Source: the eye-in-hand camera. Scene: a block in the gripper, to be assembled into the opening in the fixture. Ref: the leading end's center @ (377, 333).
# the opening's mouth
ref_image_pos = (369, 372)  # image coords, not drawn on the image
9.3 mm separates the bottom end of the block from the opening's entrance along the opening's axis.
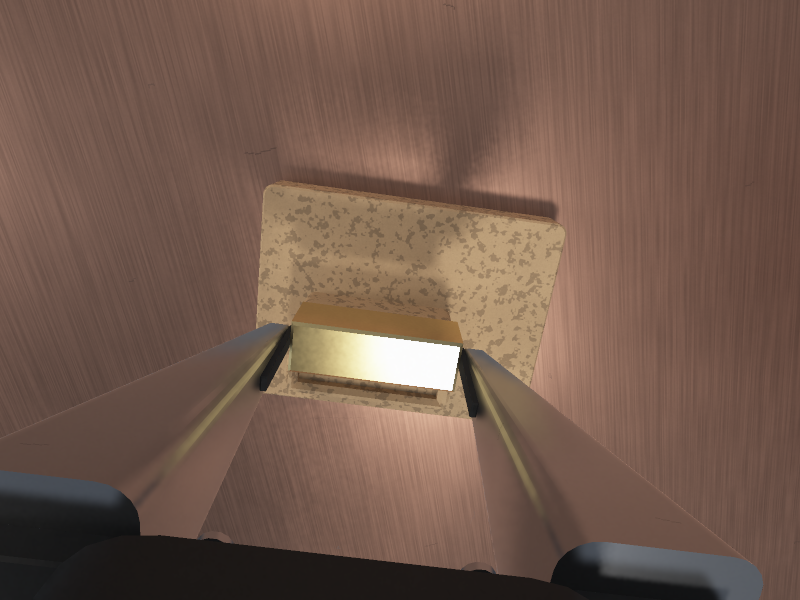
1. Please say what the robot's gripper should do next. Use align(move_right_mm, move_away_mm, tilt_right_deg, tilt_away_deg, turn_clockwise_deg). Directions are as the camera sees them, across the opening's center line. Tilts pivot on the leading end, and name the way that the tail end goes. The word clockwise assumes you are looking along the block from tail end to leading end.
align(-1.0, 19.9, 0, 0, 0)
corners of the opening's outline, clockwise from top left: (299, 341), (444, 359), (436, 401), (296, 384)
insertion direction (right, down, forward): [0.01, -0.31, 0.95]
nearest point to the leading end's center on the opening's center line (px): (368, 383)
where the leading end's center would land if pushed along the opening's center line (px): (379, 324)
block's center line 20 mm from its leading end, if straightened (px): (374, 356)
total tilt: 0.0°
